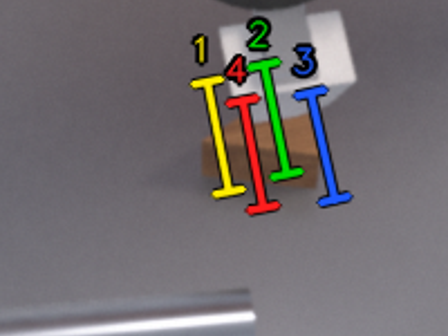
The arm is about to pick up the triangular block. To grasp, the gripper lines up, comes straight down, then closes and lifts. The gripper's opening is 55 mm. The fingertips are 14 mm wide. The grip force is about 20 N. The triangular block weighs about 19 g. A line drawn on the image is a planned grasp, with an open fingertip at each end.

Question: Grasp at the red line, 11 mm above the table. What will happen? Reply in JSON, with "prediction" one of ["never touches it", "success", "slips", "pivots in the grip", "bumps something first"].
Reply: {"prediction": "success"}
